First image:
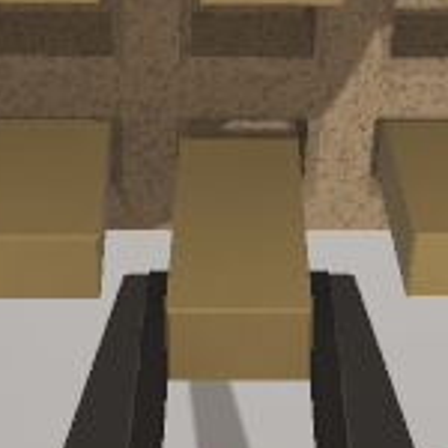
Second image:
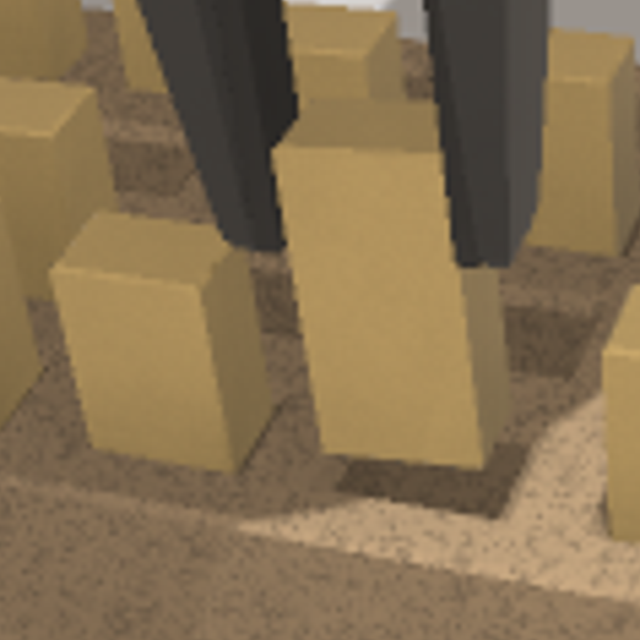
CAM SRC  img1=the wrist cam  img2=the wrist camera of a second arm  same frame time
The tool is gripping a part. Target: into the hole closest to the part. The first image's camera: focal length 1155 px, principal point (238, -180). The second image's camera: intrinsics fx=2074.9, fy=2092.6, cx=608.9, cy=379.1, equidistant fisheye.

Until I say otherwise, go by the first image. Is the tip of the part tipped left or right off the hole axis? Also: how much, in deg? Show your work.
Tip at (238, 167)
30 mm back along its center line: (238, 342)
If it were straight, that would be at (253, 359)
The difference has a component of 12.8 px left
At about 9.72 px/mm, that's 12.8 / 9.72 = 1.3 mm
Its back end leans asin(1.3 / 30) = 2° that way, so its tip points right
=> Right, 2°
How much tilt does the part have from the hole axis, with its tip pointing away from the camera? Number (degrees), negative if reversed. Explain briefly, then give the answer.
If it were straight, the part would be seen about 39° from end-on
It's seen about 35° from end-on
Its back end leans 39 - 35 = 4° towards the camera, so its tip points away from the camera
=> 4
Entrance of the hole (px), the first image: (247, 159)
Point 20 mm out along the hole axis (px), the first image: (257, 274)
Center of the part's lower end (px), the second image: (419, 433)
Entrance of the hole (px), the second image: (432, 457)
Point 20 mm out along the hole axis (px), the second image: (411, 275)
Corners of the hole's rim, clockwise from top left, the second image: (371, 409), (531, 435), (497, 508), (331, 480)
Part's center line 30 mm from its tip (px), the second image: (377, 132)
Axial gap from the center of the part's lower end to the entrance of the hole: 2.2 mm
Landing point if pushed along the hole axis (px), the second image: (421, 452)
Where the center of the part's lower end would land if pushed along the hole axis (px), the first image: (238, 156)
